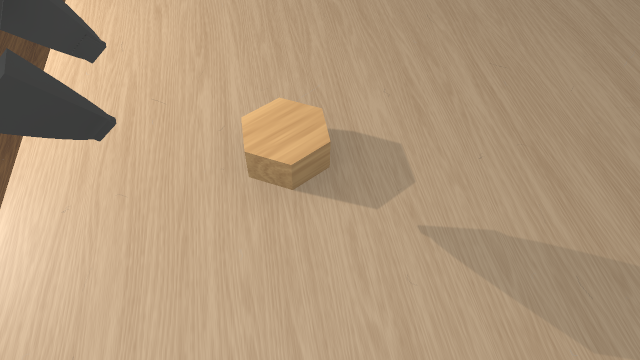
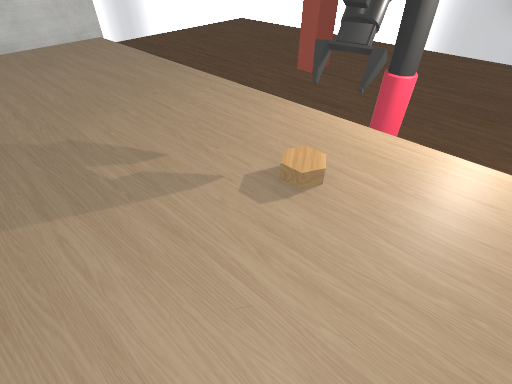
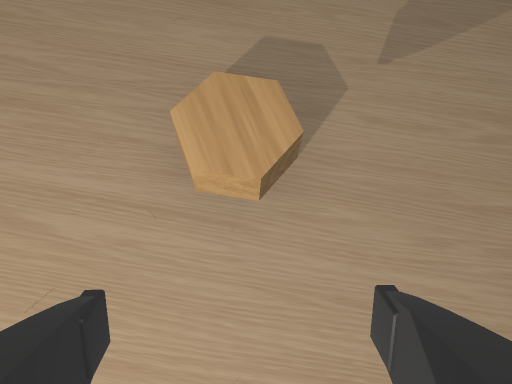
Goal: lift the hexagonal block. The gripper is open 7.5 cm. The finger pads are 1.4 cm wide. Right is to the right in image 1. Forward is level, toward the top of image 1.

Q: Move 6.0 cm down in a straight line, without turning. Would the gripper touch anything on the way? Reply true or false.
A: false
